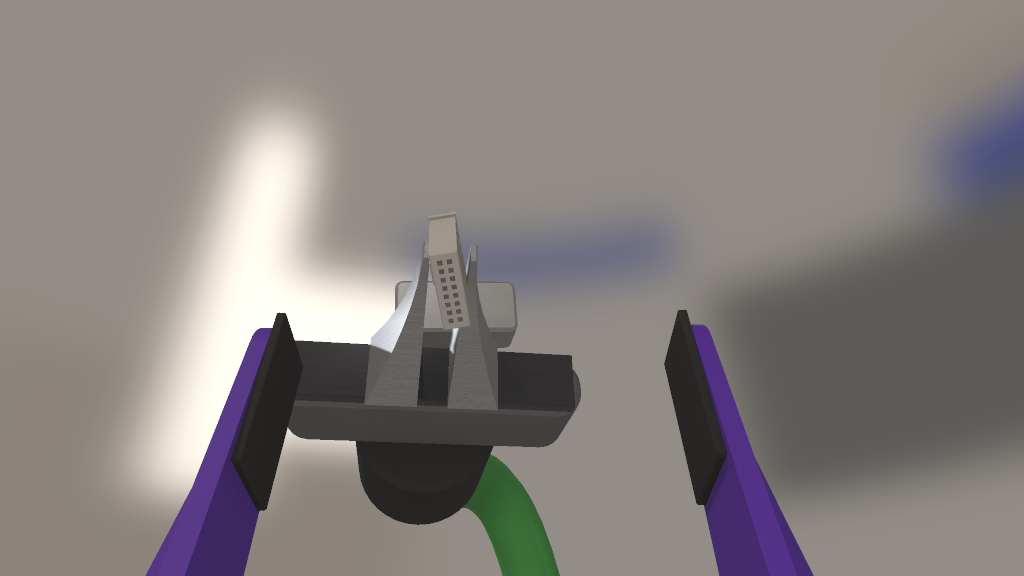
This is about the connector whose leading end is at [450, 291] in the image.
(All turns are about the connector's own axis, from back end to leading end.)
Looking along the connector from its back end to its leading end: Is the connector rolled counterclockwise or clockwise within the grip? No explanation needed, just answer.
clockwise
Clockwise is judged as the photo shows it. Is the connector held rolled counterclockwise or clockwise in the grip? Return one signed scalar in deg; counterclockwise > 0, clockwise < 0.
14
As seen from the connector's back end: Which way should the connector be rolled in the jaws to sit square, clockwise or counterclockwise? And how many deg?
counterclockwise, 14°
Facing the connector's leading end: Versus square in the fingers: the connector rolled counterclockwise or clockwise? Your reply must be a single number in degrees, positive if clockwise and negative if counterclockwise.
-14
